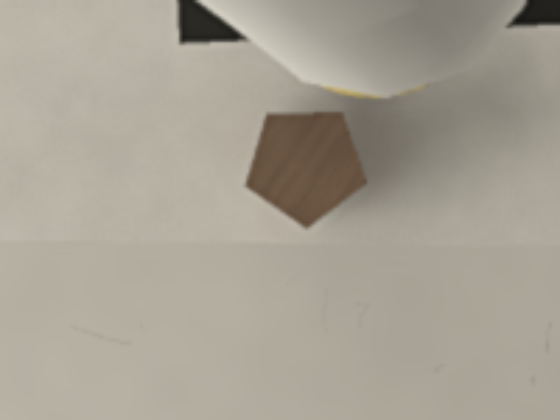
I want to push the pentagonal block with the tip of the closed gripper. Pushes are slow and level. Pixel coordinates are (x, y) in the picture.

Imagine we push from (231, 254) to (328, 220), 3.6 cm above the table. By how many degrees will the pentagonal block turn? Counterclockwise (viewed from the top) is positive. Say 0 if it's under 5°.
28

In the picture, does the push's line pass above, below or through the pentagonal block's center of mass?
Below it
